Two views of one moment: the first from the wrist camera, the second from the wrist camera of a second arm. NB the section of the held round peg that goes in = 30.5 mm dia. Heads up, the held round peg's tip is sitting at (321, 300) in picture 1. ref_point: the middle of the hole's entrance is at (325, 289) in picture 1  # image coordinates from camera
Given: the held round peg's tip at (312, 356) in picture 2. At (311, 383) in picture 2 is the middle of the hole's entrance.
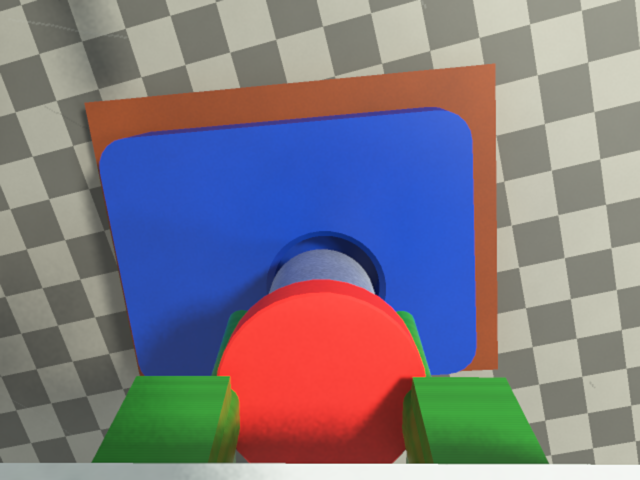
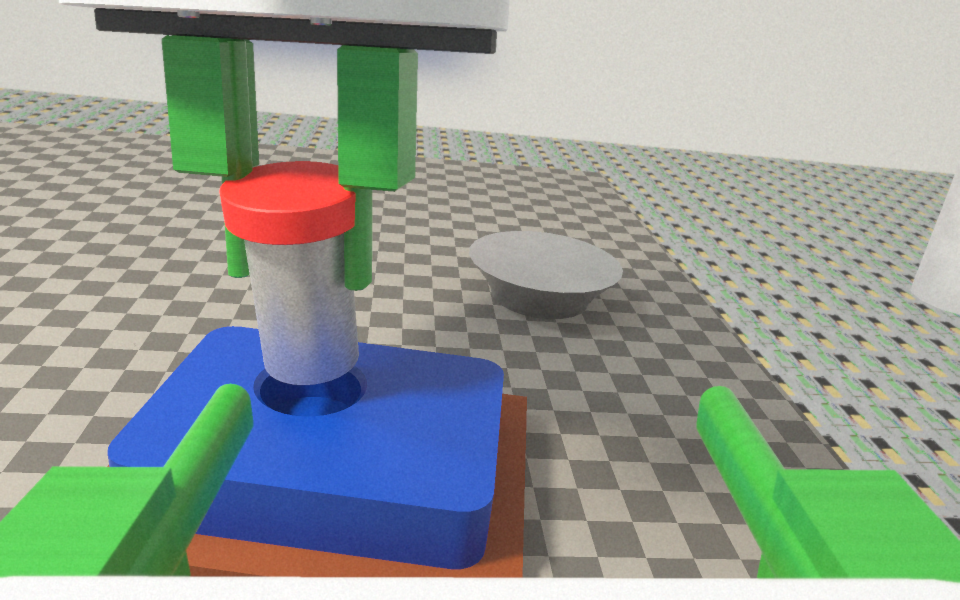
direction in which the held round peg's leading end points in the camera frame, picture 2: [-0.02, 0.86, 0.50]

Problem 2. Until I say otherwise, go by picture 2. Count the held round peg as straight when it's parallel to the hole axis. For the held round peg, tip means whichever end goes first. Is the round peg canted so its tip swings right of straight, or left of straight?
Right

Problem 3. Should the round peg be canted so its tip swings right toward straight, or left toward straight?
Left
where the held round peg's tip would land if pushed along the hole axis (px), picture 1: (324, 287)

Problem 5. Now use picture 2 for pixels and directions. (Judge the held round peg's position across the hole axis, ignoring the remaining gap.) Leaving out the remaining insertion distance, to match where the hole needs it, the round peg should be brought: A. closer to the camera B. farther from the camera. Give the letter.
B
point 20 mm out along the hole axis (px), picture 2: (311, 331)
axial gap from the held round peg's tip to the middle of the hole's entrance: 1.10 cm
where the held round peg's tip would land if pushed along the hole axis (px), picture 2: (311, 384)
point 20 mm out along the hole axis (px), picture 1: (320, 315)
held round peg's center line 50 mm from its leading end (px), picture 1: (321, 372)
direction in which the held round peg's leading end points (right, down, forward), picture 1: [0.00, -0.19, 0.98]

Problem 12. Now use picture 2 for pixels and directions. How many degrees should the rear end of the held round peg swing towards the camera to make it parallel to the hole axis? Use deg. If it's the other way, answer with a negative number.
-3
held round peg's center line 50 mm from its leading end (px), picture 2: (295, 216)
